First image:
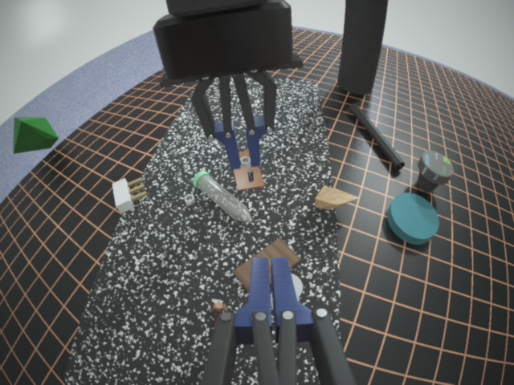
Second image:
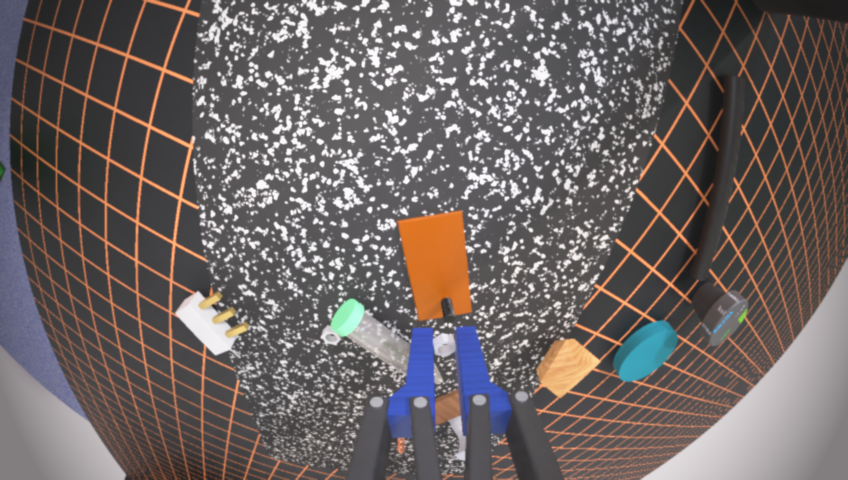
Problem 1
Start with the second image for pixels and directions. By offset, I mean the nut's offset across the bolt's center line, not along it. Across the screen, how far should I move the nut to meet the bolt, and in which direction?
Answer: 4.7 mm to the right
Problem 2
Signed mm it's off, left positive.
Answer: 4.7 mm
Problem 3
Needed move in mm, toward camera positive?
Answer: 1.5 mm
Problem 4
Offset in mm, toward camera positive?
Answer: -1.5 mm
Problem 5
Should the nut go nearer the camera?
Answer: Yes
